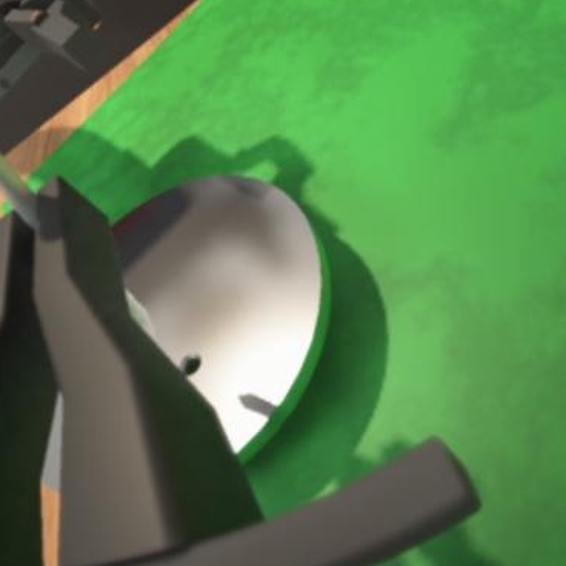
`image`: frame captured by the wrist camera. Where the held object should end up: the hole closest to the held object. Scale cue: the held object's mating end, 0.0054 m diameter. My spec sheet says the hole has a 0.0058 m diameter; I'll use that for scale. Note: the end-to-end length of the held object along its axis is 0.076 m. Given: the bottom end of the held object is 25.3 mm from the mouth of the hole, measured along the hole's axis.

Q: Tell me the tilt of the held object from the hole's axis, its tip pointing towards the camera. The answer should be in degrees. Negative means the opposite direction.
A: -2
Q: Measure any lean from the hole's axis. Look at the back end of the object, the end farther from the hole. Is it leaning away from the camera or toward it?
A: Toward it
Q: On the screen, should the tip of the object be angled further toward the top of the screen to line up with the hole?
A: Yes
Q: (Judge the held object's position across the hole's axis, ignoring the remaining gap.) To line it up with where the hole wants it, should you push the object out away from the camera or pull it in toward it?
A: Push out
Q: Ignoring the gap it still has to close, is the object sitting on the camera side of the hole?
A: Yes
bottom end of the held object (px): x=154, y=334
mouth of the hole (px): x=190, y=364
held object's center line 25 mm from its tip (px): x=96, y=275
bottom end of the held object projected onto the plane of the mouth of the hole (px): x=208, y=372
